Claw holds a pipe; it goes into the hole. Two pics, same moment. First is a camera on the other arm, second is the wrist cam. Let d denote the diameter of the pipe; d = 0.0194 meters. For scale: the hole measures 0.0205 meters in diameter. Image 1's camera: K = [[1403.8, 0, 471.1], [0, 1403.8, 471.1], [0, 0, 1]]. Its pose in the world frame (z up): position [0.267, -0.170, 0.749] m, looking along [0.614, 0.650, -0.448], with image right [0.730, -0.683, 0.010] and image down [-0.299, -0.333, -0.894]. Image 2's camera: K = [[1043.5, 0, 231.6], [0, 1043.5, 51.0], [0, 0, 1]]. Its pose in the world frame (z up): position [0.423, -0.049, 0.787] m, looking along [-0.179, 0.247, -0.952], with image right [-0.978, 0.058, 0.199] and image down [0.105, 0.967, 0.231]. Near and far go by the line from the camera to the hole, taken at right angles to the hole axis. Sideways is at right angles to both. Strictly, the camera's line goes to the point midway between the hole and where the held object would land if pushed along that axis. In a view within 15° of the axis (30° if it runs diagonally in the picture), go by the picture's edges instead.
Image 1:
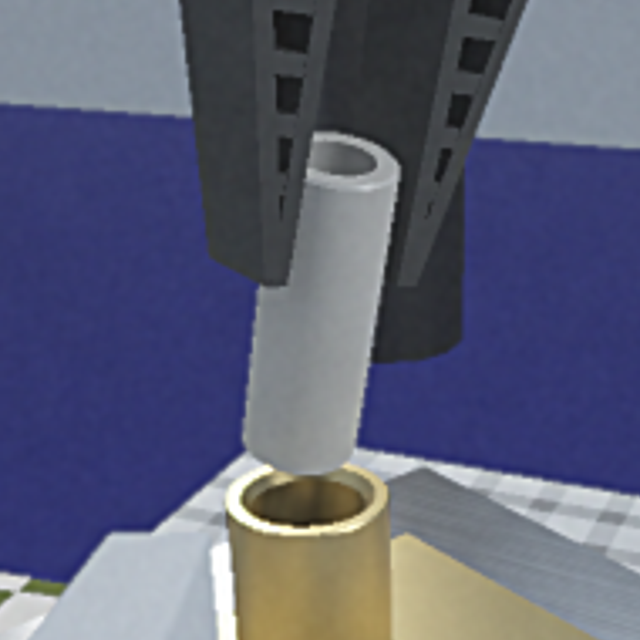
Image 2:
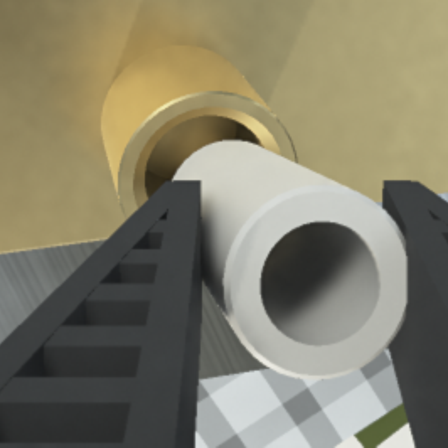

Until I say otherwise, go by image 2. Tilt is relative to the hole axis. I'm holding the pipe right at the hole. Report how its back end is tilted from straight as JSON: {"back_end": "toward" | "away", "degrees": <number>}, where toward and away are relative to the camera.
{"back_end": "toward", "degrees": 13}

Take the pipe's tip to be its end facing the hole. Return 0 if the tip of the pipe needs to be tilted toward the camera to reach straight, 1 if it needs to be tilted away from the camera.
0

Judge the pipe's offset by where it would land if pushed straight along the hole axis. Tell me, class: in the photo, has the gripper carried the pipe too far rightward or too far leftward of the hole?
It has carried it too far rightward.

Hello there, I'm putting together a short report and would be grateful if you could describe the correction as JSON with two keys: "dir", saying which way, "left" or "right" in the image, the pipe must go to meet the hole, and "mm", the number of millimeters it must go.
{"dir": "left", "mm": 1}

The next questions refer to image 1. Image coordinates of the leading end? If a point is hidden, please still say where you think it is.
(299, 441)

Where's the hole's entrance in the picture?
(307, 495)

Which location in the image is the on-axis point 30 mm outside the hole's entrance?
(300, 337)

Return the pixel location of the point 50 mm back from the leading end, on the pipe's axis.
(334, 179)

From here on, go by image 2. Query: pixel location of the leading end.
(231, 205)

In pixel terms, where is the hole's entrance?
(209, 180)

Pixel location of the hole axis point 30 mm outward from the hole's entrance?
(250, 259)

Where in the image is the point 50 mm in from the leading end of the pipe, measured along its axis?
(312, 276)

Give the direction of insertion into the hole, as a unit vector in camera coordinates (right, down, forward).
[-0.20, -0.23, 0.95]

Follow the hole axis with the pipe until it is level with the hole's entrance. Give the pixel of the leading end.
(217, 179)

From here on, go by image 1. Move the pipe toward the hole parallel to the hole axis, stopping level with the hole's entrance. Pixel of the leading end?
(301, 497)
